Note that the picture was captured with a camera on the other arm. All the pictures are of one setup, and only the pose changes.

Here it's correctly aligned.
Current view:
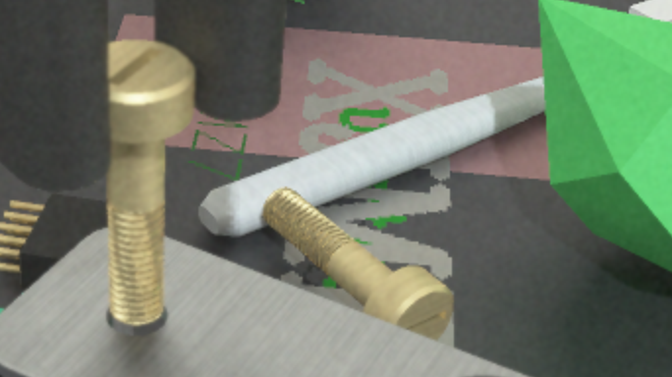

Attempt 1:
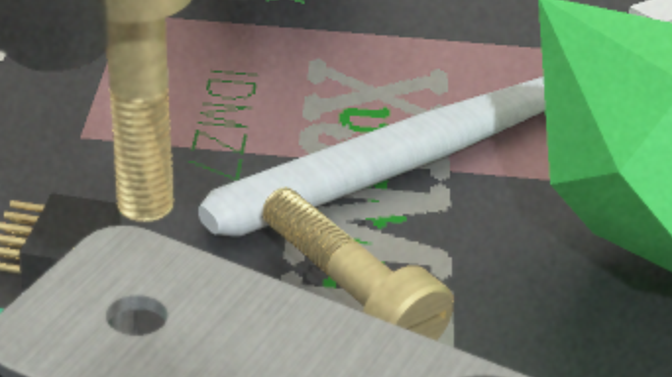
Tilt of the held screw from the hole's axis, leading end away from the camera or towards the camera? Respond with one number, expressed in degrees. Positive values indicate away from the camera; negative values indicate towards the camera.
+1
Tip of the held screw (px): [145, 205]

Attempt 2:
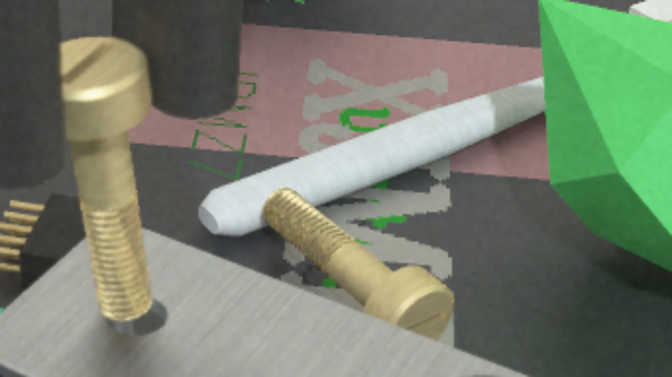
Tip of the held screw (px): [125, 304]

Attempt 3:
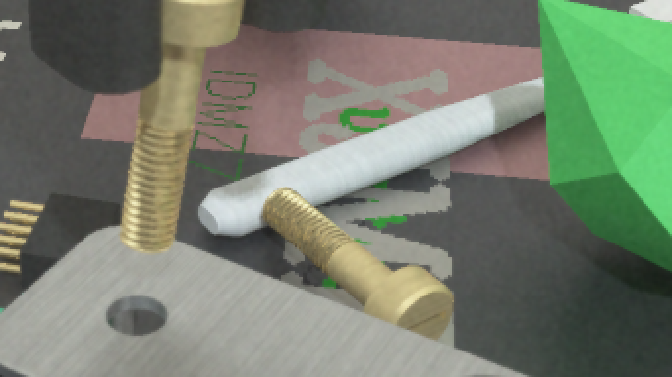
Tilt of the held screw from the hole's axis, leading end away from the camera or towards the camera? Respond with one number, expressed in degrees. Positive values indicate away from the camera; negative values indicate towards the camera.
-6
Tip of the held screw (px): [146, 240]

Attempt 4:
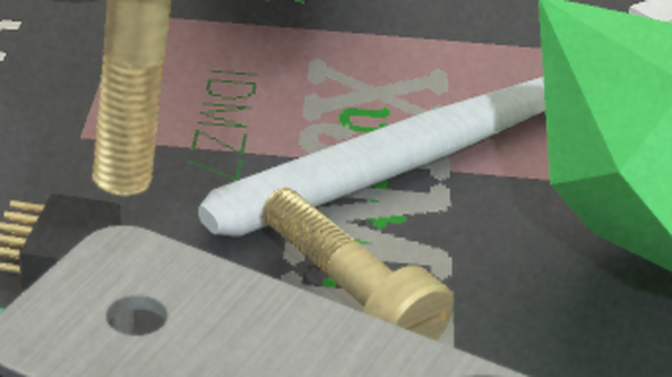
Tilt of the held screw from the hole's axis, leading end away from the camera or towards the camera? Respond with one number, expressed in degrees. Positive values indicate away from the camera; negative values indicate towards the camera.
0
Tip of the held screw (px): [121, 179]

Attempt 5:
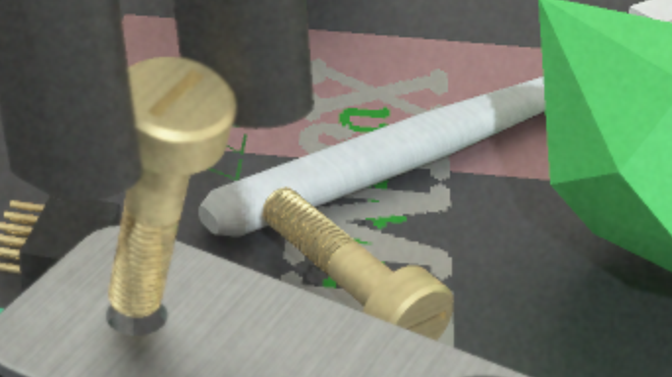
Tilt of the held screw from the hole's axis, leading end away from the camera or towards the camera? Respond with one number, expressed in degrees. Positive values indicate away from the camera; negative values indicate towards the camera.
+11
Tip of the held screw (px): [134, 297]

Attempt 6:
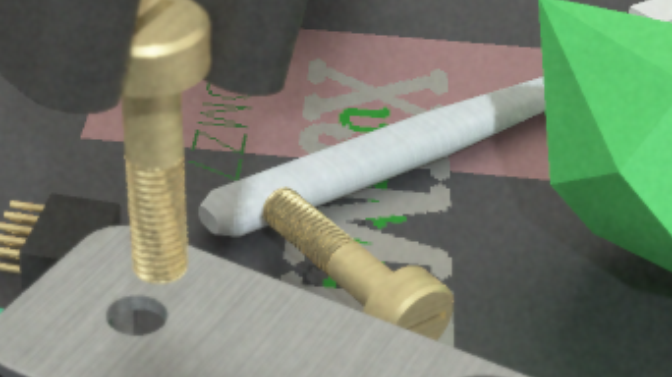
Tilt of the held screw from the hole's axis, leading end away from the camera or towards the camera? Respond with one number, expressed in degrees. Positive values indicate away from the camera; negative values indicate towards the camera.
+2
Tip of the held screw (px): [160, 267]

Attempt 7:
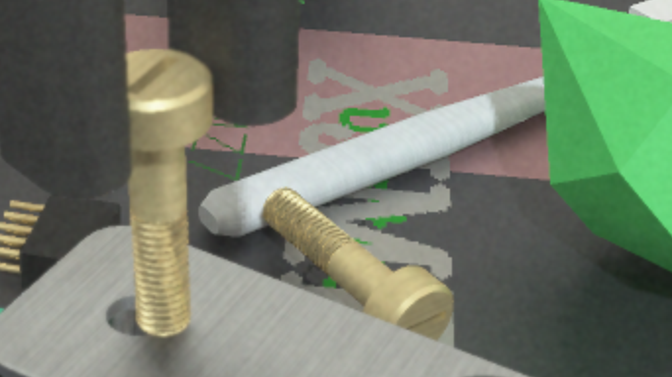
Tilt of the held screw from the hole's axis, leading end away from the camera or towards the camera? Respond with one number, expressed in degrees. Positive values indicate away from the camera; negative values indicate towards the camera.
-1
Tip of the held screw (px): [164, 319]
